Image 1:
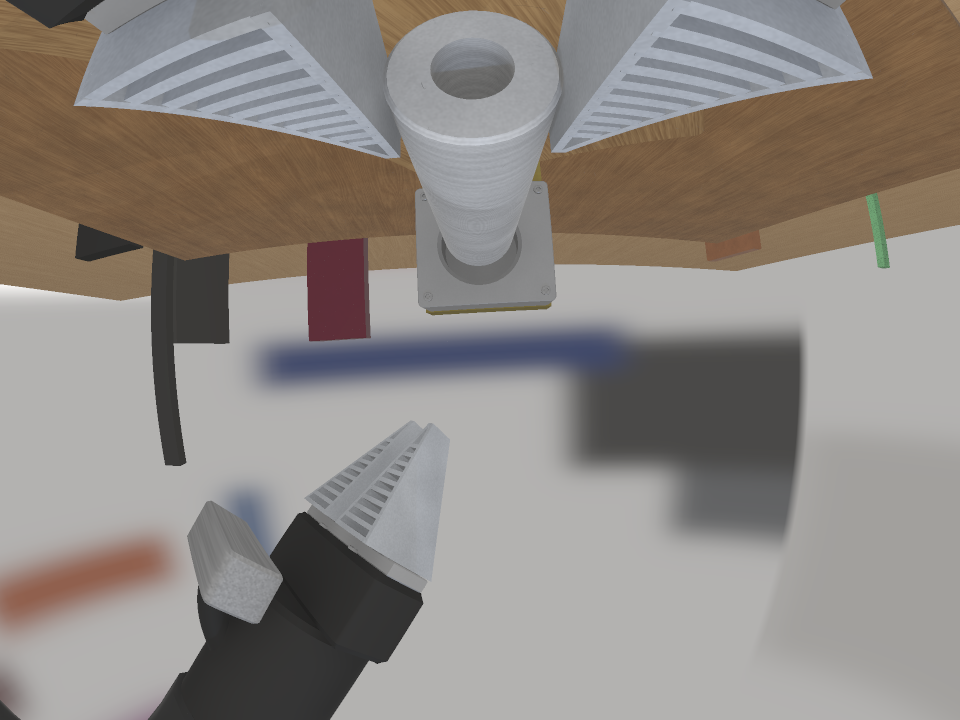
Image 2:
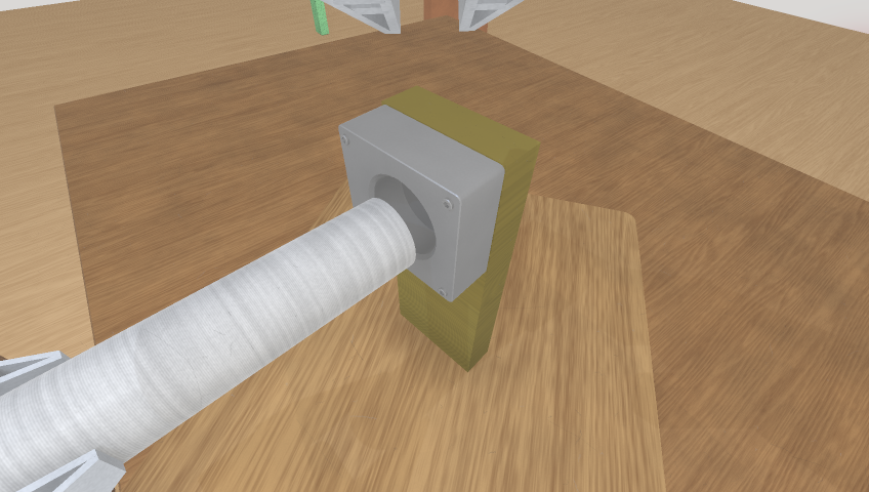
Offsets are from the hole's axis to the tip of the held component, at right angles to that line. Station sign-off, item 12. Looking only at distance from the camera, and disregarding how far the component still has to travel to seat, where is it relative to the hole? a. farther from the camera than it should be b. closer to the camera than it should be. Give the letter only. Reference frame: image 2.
a
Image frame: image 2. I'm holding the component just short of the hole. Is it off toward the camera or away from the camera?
It's off away from the camera.
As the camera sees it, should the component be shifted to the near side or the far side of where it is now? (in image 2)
the near side
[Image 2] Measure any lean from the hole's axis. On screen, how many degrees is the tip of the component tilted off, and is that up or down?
3°, down
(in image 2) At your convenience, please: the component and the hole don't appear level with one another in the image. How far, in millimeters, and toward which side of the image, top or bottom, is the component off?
Toward the bottom, 2.5 mm
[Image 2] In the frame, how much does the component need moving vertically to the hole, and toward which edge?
2.5 mm, toward the top edge
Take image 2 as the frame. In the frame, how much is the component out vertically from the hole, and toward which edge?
2.5 mm, toward the bottom edge
